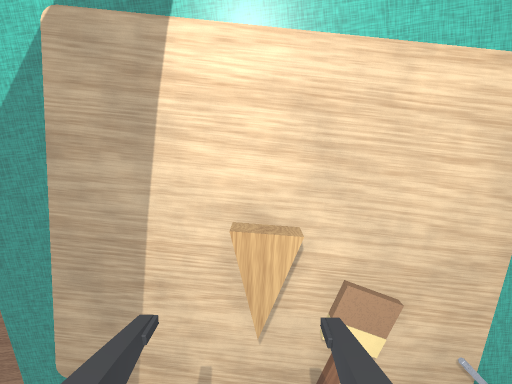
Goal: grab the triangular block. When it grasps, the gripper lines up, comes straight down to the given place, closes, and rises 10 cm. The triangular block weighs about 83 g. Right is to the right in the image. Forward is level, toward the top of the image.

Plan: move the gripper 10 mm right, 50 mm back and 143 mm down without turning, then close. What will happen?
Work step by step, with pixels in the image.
Open fingertips: (223, 272) and (297, 273)
Their height above the table: 17 mm
Way in: clear.
The fingers overlap it by 15 mm from their tips.
Width at the pads: 44 mm
Once gripped, the pads press on it about 15° from head-on.
Weight: about 83 g
Center of mass: (263, 264), 10 mm horizontally from the middle of where it's gripped
The pads can hold that.
Answer: It's held firmly, and lifts cleanly.

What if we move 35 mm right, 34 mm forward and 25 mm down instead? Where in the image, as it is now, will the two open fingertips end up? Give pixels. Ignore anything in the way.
(233, 237) and (375, 238)

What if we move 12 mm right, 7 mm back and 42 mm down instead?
(202, 286) and (324, 287)
